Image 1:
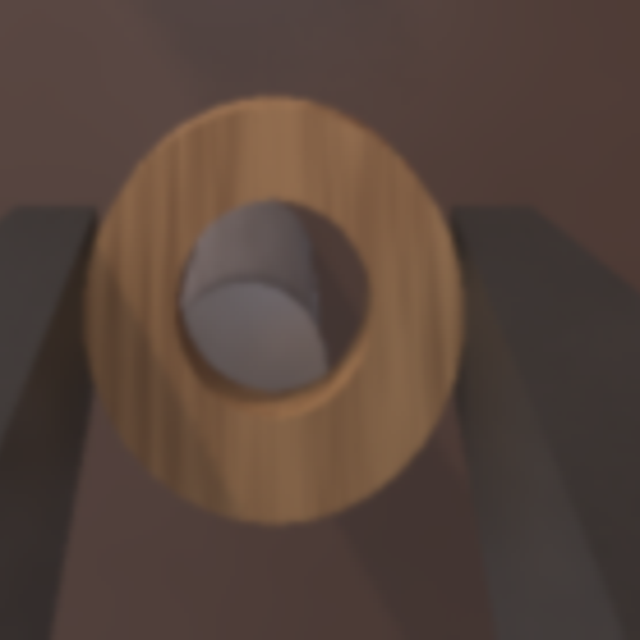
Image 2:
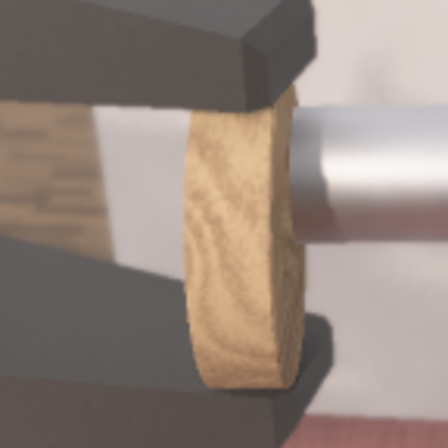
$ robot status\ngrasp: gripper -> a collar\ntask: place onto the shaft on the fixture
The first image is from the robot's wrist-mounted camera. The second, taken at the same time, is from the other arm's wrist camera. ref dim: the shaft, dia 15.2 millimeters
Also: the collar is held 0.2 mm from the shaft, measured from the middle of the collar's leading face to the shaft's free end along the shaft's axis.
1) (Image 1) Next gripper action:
Shift the collar 2.7 mm left and 7.3 mm toward the bottom of the picture. Then push it straight on.
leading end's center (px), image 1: (274, 286)
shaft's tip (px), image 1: (245, 371)
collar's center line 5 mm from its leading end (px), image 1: (274, 298)
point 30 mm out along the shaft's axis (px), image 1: (237, 484)
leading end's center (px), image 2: (291, 228)
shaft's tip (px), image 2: (297, 175)
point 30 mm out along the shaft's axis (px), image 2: (30, 177)
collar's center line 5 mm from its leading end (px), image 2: (244, 229)
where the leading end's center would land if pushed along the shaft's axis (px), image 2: (292, 228)
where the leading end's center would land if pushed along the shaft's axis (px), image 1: (274, 285)
